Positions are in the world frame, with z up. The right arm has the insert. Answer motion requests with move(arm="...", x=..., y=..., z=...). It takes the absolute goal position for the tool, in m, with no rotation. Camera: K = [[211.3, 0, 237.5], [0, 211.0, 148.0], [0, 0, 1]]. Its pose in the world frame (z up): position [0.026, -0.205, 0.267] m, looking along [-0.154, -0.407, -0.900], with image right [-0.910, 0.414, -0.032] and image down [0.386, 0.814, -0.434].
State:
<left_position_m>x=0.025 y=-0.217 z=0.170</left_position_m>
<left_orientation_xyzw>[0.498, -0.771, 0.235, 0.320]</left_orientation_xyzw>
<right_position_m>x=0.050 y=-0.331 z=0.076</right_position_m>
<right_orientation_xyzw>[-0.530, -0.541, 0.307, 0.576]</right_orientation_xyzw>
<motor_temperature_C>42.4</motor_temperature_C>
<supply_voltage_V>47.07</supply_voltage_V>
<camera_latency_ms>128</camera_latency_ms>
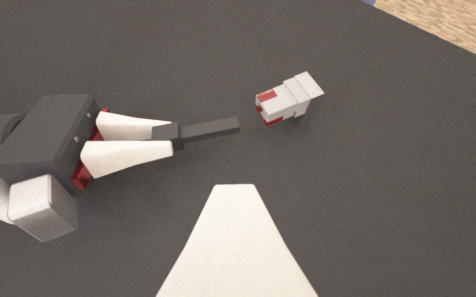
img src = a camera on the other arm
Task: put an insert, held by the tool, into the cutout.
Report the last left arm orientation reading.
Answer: [0.498, -0.771, 0.235, 0.320]
